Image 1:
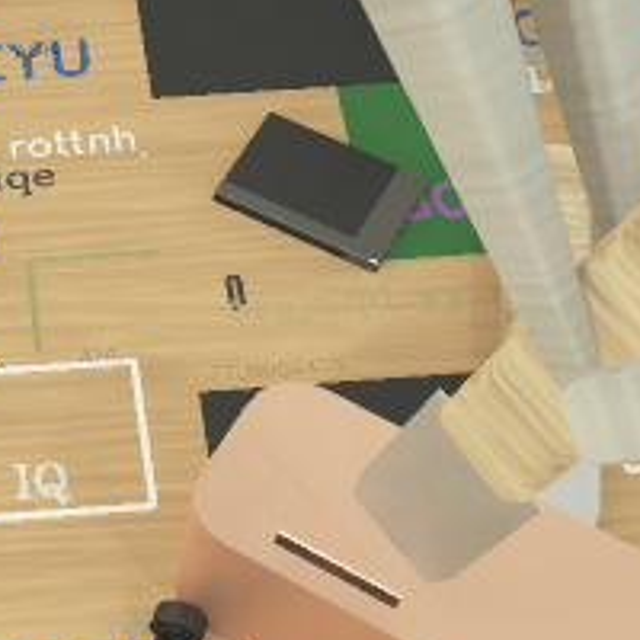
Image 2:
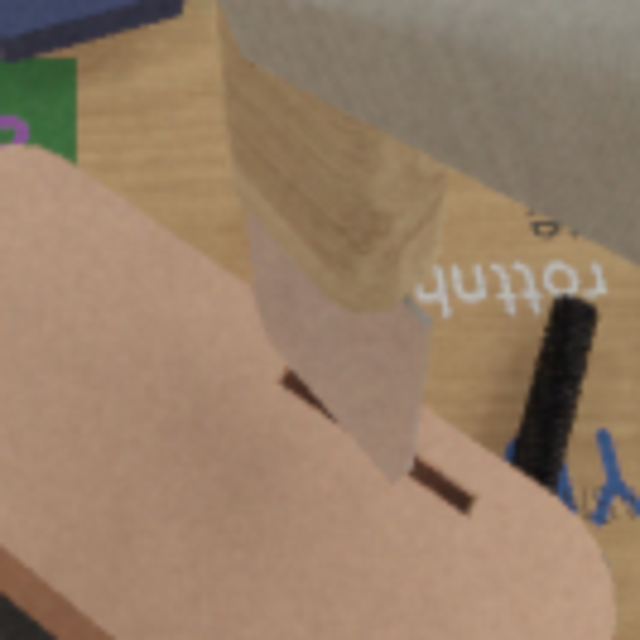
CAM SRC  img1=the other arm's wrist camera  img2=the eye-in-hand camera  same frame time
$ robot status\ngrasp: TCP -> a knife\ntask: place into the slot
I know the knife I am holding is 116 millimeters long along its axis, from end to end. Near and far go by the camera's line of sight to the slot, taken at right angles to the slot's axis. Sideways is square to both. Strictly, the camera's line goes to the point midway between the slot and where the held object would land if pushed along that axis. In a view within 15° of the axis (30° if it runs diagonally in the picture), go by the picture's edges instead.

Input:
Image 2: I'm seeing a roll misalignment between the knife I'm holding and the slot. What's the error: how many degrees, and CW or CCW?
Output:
19° CW
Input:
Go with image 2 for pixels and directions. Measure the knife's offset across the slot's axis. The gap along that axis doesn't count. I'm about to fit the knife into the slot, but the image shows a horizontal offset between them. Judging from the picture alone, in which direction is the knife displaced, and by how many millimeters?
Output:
Left, 8.1 mm.
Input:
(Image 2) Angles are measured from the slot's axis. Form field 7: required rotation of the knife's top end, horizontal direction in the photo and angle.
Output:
Right, 8°
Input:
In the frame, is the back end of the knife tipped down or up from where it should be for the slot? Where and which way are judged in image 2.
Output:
up
